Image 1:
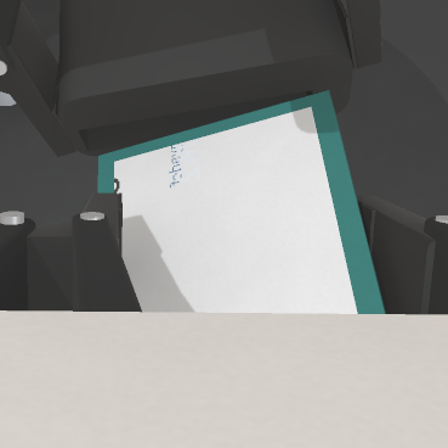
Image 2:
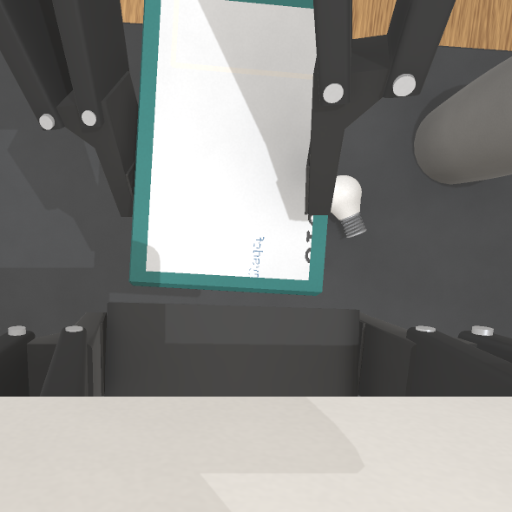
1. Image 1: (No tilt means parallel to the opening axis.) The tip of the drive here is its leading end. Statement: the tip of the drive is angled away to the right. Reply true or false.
true
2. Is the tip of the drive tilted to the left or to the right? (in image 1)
The tip is tilted to the right.
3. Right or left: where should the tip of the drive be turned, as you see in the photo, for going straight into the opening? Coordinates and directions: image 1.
left
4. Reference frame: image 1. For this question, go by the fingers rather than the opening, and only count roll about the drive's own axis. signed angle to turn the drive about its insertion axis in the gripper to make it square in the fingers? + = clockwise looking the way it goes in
+26°
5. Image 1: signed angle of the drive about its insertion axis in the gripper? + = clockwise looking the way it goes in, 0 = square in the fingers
-26°
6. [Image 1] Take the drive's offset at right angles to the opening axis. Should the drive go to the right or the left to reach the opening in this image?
The left
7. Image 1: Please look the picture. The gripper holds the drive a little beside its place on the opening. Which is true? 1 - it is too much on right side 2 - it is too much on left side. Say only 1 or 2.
1
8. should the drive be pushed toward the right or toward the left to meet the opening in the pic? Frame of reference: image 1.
toward the left
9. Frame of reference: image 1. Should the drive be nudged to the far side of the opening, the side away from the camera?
Yes
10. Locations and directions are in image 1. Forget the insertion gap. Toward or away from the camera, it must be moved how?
Away from the camera
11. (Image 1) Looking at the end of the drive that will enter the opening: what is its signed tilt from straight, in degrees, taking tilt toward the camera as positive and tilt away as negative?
-4°
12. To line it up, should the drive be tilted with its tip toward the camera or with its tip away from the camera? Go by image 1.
Tilt it 4° with its tip toward the camera.
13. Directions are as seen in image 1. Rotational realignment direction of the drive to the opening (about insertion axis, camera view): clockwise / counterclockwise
clockwise
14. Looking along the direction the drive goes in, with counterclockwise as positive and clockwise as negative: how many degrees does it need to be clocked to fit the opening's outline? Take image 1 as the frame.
-12°
